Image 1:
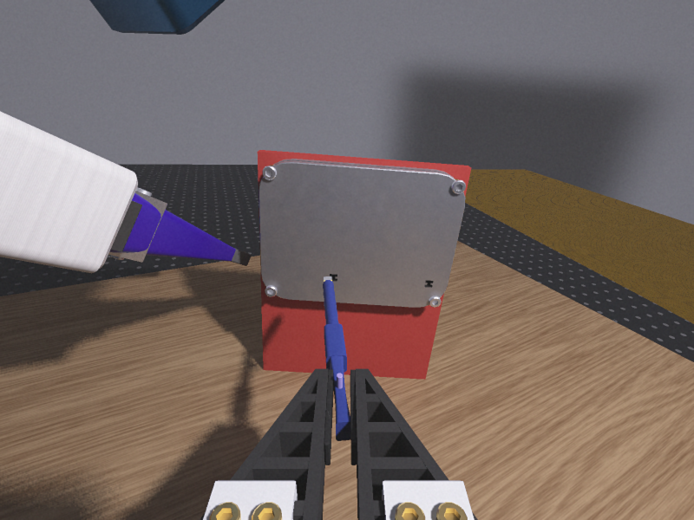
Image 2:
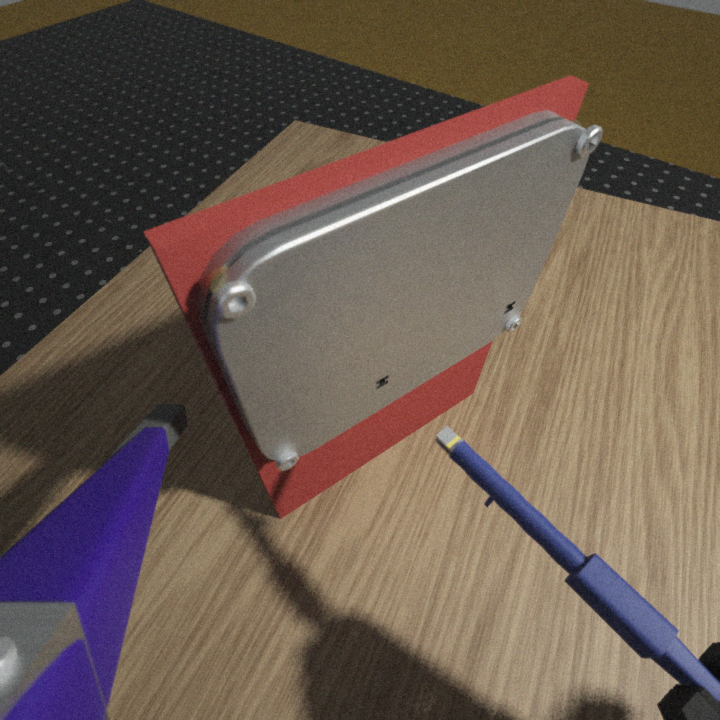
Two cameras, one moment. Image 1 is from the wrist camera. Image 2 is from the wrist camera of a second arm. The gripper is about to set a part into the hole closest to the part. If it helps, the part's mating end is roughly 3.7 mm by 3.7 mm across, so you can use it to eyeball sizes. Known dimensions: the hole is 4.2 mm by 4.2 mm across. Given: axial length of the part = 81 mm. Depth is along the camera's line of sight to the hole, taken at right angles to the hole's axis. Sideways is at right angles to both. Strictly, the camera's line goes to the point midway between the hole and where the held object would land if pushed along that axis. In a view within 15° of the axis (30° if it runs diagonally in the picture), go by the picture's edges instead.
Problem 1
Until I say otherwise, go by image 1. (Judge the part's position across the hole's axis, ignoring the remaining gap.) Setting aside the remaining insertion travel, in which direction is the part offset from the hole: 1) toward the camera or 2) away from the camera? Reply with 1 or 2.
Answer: 1

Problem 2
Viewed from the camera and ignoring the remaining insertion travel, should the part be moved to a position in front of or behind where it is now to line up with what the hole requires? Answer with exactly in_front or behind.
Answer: behind

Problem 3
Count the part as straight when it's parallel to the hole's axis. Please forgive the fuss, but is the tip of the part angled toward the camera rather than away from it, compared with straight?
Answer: Yes

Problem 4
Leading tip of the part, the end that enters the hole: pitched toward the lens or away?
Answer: Toward the lens

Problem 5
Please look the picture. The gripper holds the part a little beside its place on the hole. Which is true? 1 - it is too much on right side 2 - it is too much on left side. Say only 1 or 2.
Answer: 2

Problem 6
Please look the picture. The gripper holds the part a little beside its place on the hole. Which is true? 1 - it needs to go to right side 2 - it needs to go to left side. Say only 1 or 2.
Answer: 1

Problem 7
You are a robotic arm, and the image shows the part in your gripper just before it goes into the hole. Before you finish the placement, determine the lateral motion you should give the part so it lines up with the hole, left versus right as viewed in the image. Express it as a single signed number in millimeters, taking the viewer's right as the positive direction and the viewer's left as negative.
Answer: +3 mm

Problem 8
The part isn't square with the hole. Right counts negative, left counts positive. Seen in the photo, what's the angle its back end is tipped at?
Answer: -6°
